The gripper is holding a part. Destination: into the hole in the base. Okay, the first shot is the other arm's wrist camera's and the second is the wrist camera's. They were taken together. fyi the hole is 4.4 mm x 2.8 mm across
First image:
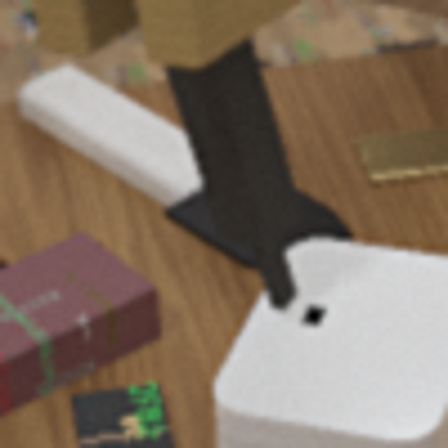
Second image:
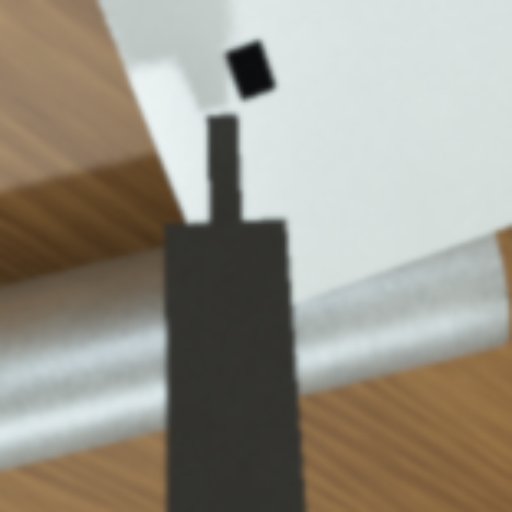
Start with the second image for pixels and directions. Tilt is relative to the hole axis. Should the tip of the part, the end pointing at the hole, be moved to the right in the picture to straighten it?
No

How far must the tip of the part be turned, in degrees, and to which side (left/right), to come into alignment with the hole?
11 degrees, left

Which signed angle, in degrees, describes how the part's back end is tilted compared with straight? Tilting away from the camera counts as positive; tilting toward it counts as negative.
+4°

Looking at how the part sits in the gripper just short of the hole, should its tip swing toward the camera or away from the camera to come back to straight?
Its tip should swing 4° away from the camera.

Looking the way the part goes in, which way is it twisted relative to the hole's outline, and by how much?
Clockwise, 14°

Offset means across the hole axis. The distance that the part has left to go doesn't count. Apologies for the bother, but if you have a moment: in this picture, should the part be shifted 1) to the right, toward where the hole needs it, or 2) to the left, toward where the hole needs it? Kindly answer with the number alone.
1

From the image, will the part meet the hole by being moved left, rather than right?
No

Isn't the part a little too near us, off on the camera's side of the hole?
No

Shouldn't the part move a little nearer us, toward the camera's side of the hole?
Yes

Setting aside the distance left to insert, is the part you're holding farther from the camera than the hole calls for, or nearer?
Farther
